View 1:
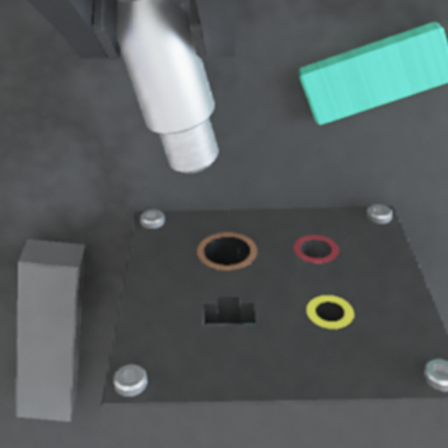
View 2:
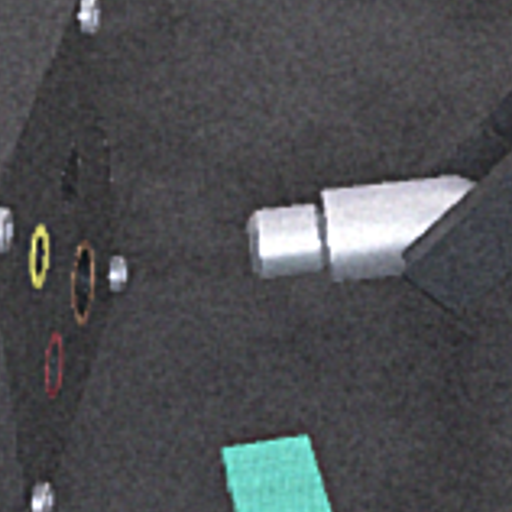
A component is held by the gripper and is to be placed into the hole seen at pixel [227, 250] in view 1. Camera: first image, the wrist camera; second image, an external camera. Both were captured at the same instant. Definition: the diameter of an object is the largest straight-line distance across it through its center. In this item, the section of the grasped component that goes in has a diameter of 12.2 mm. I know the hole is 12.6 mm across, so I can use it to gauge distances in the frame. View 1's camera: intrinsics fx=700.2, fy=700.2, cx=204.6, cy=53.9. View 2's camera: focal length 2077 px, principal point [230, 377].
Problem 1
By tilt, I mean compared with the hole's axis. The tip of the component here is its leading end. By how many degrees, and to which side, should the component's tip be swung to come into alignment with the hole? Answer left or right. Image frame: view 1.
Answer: 13.0 degrees, left

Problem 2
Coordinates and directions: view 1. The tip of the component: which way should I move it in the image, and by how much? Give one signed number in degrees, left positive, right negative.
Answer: 13.0°

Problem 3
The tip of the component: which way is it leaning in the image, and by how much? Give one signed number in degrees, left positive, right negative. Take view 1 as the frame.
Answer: -13.0°

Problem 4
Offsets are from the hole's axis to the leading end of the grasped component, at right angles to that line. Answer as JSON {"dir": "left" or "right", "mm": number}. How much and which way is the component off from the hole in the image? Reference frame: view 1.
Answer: {"dir": "left", "mm": 7.2}

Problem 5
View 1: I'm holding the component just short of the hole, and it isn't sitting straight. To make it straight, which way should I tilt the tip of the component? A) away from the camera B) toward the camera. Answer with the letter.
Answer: B

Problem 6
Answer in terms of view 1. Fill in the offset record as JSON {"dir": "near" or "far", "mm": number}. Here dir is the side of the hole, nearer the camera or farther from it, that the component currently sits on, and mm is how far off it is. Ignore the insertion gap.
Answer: {"dir": "near", "mm": 5.0}

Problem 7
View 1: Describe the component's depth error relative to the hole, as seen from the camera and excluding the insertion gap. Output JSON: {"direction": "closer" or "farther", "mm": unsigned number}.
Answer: {"direction": "closer", "mm": 5.0}
